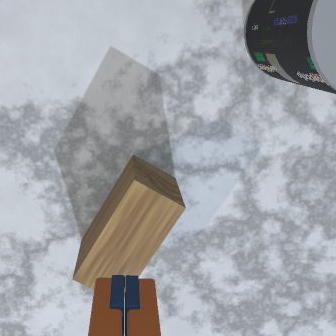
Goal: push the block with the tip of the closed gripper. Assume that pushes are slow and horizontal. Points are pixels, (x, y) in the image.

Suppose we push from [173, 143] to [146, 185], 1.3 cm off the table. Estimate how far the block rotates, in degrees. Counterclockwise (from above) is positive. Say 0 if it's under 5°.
0
